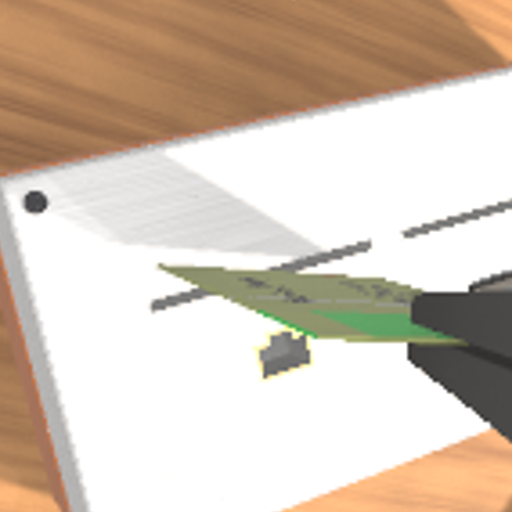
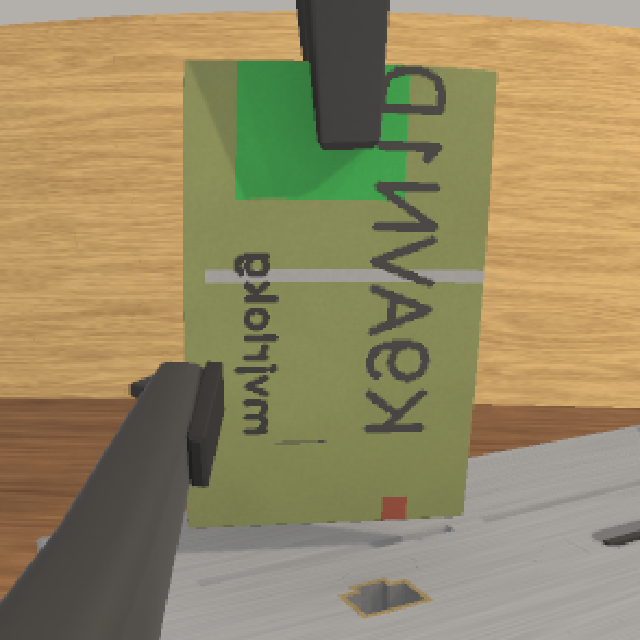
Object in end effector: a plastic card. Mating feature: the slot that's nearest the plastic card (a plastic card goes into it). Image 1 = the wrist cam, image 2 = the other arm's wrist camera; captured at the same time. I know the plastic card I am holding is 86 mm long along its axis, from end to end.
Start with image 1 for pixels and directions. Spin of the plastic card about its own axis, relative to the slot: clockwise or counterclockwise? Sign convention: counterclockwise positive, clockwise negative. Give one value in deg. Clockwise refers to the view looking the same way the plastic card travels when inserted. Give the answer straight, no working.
-18
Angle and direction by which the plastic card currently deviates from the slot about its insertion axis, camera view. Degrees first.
18° clockwise
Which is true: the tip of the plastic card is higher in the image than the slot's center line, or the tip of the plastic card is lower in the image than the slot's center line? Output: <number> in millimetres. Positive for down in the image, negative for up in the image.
-0.8
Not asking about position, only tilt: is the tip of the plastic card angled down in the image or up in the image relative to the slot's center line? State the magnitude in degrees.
Up, 2 deg
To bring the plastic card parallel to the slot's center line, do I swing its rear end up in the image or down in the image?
Up
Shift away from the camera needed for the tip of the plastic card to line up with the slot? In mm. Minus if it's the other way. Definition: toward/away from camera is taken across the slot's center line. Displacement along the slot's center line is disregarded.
1.0
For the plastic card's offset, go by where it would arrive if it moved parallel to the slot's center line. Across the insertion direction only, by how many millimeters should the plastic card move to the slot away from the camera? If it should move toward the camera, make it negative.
+1.0 mm
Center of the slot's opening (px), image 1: (266, 274)
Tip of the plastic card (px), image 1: (273, 272)
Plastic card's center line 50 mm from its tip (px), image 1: (373, 306)
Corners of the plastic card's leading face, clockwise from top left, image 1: (162, 263), (374, 276), (373, 280), (161, 268)
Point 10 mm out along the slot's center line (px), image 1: (282, 278)
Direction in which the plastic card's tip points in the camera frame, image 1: [-0.46, -0.11, 0.88]
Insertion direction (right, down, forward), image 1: [-0.45, -0.07, 0.89]
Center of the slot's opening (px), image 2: (332, 554)
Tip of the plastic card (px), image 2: (328, 522)
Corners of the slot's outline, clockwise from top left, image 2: (196, 580), (447, 525), (454, 530), (201, 586)
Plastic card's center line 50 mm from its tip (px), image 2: (337, 266)
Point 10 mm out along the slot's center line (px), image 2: (333, 507)
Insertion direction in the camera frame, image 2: [-0.01, 0.93, 0.36]
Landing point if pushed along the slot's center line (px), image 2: (327, 552)
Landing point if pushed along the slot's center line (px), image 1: (263, 270)
